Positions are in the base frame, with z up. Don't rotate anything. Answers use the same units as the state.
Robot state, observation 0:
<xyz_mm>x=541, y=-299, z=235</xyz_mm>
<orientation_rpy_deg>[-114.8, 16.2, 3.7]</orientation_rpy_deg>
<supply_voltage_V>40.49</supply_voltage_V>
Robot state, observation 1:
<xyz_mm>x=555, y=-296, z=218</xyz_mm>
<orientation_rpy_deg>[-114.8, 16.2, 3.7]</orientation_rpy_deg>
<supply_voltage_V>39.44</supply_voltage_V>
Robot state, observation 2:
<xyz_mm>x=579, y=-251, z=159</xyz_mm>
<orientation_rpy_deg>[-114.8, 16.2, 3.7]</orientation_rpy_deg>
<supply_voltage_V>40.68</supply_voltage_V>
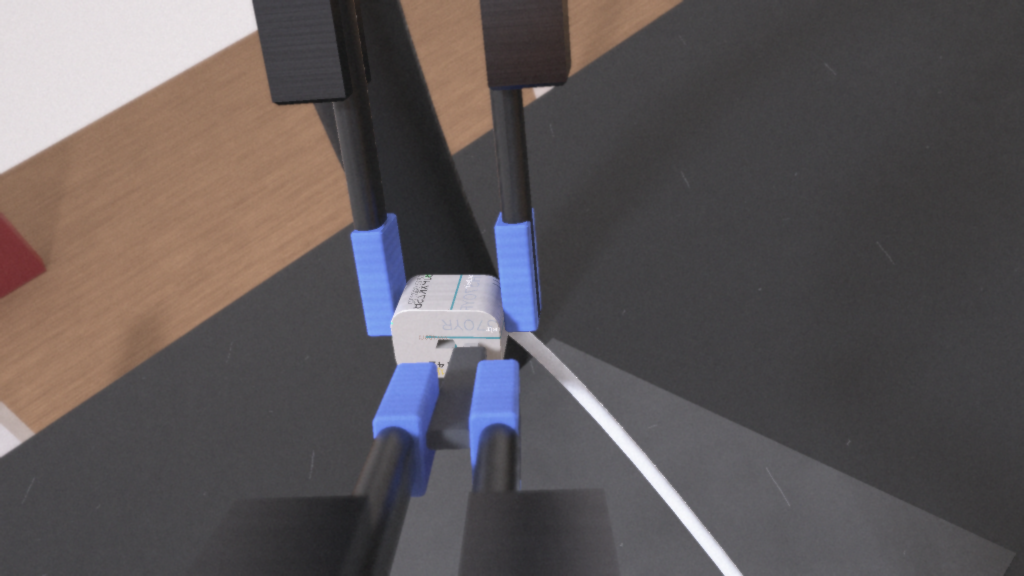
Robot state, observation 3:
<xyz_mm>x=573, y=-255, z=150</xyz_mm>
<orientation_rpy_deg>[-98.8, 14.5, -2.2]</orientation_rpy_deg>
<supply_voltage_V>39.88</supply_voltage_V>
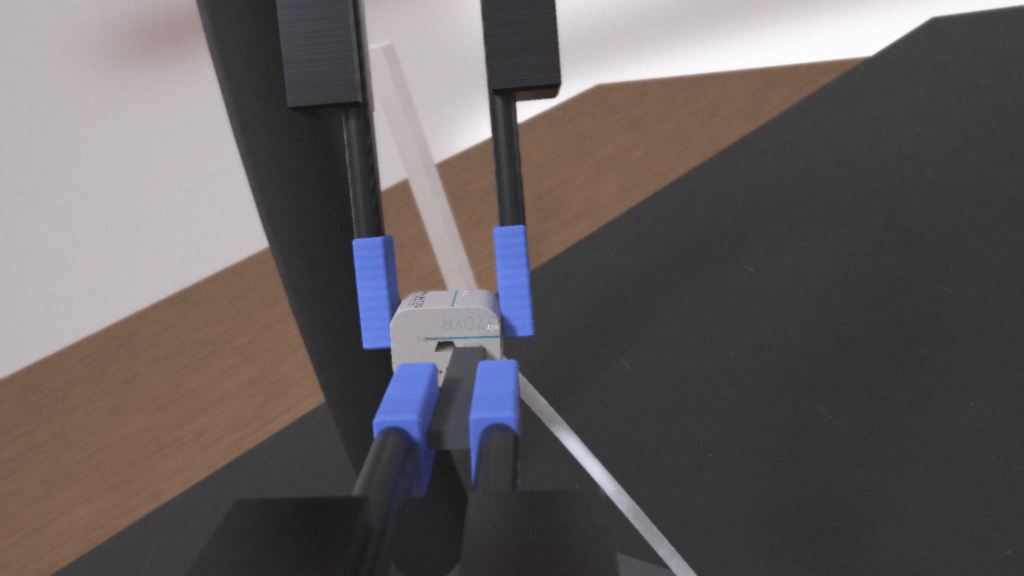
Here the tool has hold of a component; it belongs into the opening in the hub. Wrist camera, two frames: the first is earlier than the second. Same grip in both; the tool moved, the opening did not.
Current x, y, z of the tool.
x=573, y=-255, z=150

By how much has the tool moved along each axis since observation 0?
x=32, y=44, z=-85
